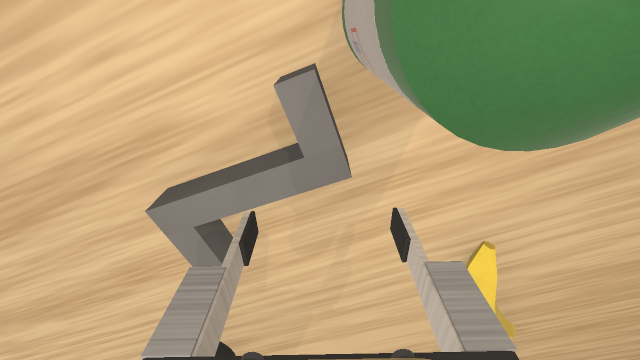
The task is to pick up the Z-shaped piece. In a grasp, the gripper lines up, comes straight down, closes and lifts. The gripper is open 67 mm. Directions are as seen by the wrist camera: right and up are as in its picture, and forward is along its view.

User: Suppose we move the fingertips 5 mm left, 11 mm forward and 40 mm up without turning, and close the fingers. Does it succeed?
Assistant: Yes.
